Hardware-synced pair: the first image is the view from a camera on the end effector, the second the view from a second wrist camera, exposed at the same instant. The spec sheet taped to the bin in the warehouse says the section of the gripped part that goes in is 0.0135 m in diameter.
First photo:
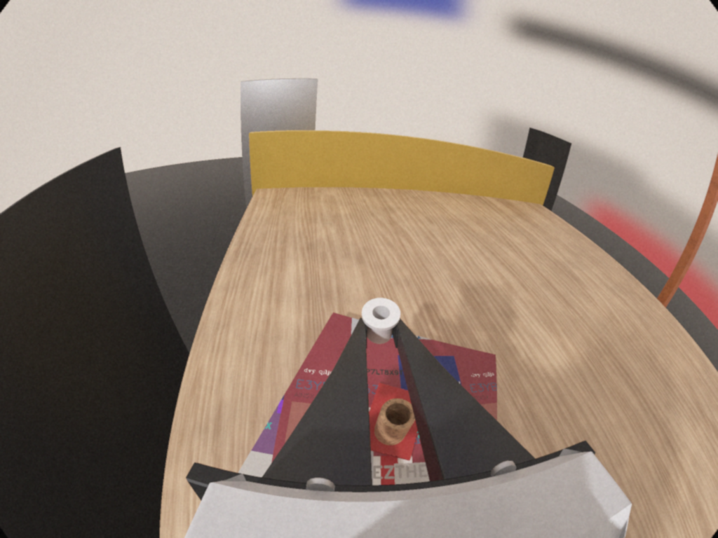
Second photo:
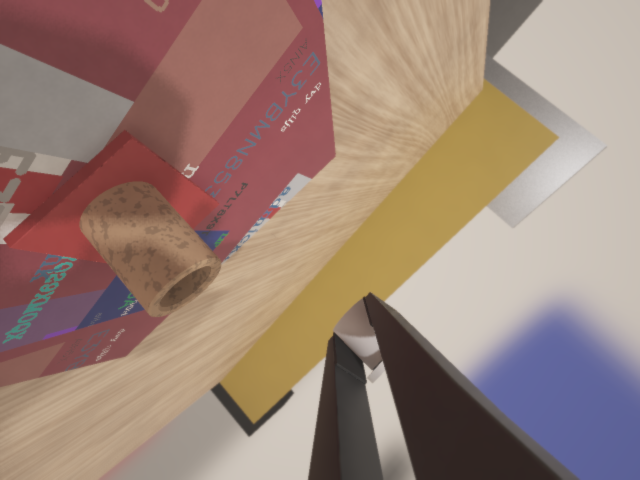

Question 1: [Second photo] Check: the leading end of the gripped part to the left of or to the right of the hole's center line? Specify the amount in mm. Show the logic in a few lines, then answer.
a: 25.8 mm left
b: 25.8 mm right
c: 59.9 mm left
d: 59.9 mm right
Leading end at [349, 314], hole at [188, 288]
Gap along the axis ≈ 30.8 mm
Pushed straight in, it lands at [279, 241]
Its miss has a component of 96.6 px right
Scale that way ≈ 3.74 px/mm
Offset = 96.6 / 3.74 = 25.8 mm
Answer: b
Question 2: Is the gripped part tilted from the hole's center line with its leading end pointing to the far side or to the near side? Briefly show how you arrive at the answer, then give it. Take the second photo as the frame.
If it were straight, the gripped part would be seen about 91° from end-on
It's seen about 82° from end-on
Its tail end leans 91 - 82 = 9° to the near side, so its leading end points to the far side
Answer: Far side
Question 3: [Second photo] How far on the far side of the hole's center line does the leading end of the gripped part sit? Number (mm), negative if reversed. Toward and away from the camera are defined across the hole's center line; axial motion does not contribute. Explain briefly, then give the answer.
The second photo: leading end at [349, 314], hole at [188, 288]
The first photo: leading end at [379, 332], hole at [398, 413]
Let g be the gap along the axis, d the offset away from the second photo's camera, and s the offset to the right in the second photo
s ≈ 25.8 mm
In the second photo it looks 35.0 mm out along the axis: 0.94 g + 0.32 d - 0.05 s = 35.0
In the first photo it looks 34.2 mm out along the axis: 0.47 g + 0.88 d = 34.2
Solving: g = 31.0 mm, d = 22.3 mm
Answer: 22.3
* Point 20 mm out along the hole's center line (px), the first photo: [406, 395]
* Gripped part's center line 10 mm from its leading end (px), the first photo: [380, 321]
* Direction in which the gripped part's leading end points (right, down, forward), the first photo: [0.00, 0.73, 0.69]
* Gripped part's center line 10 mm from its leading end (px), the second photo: [374, 339]
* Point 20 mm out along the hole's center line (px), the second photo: [244, 353]
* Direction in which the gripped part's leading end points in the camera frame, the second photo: [-0.69, -0.63, 0.34]
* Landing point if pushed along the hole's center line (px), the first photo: [372, 366]
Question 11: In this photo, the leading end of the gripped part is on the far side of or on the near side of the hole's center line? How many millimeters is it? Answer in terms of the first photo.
26.0 mm to the far side
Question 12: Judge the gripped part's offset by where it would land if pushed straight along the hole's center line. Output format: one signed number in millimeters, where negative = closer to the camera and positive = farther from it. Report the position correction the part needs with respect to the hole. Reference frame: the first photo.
-26.0
